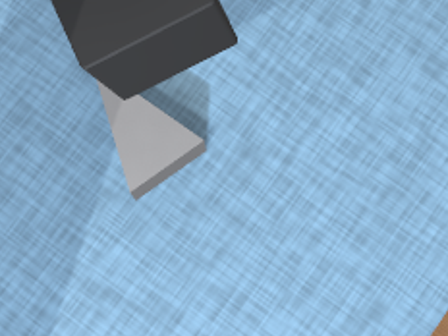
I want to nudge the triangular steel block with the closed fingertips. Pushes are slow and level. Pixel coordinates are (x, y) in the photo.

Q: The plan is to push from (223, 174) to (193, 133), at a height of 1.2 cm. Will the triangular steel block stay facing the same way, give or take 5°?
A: No
